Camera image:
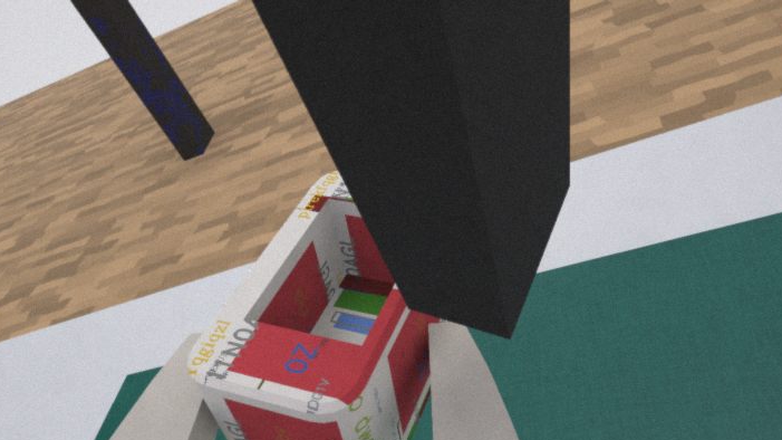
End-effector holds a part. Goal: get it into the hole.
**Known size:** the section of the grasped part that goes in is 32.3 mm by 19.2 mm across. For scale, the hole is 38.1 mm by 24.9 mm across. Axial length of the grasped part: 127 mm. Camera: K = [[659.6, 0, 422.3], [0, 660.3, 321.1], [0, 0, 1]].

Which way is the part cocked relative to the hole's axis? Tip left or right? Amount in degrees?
8° right
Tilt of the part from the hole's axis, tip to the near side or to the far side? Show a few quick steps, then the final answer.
If it were straight, the part would be seen about 48° from end-on
It's seen about 31° from end-on
Its tail end leans 48 - 31 = 17° to the near side, so its tip points to the far side
Answer: Far side
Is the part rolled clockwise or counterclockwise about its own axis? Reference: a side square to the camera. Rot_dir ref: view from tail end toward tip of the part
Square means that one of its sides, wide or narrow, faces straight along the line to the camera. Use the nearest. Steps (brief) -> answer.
Across its tip, its midline runs from (448, 238) to (535, 260)
Square to the camera, that would run from (445, 259) to (537, 239)
So it's rolled about 31° clockwise
Answer: Clockwise
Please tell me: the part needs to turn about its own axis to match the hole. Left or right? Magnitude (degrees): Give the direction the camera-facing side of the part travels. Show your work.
Across its tip, its midline runs from (448, 238) to (535, 260)
Matched to the hole, that would run from (447, 242) to (537, 256)
So it's rolled about 6° left
Answer: 6° right
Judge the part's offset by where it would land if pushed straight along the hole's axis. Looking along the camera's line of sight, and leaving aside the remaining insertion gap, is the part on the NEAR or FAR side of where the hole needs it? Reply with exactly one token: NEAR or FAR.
NEAR
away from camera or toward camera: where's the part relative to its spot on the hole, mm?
toward camera, 11.4 mm
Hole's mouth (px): (343, 263)
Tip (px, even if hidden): (491, 249)
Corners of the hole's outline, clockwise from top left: (328, 198), (431, 215), (361, 345), (243, 318)
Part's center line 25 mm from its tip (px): (473, 163)
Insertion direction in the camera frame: [0.09, 0.67, 0.74]
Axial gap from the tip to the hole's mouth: 9.1 mm
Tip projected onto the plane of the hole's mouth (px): (491, 284)
